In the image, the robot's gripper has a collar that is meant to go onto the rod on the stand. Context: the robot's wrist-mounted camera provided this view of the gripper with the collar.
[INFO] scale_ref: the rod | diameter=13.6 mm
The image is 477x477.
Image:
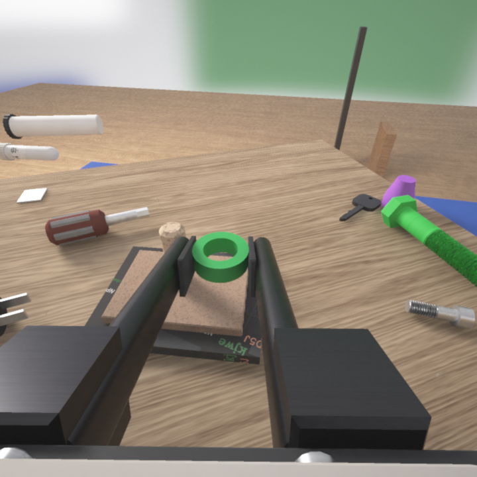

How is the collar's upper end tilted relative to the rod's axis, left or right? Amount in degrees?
0°
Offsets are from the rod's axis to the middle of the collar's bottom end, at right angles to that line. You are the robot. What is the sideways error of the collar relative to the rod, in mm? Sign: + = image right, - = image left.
+21.6 mm
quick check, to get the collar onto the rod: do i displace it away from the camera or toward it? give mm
away from the camera, 33.7 mm
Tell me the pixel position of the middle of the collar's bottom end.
(221, 263)
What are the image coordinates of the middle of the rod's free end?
(171, 227)
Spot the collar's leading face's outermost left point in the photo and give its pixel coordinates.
(194, 266)
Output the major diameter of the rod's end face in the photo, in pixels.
18 px
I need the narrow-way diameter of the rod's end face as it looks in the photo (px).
10 px
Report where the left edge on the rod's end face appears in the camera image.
(162, 228)
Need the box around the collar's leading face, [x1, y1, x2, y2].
[194, 245, 248, 283]
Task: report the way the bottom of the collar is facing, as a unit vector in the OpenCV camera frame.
[0.00, 0.78, 0.62]
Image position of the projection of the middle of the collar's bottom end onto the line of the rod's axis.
(171, 225)
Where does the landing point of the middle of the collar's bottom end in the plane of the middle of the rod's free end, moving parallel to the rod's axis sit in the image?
(221, 265)
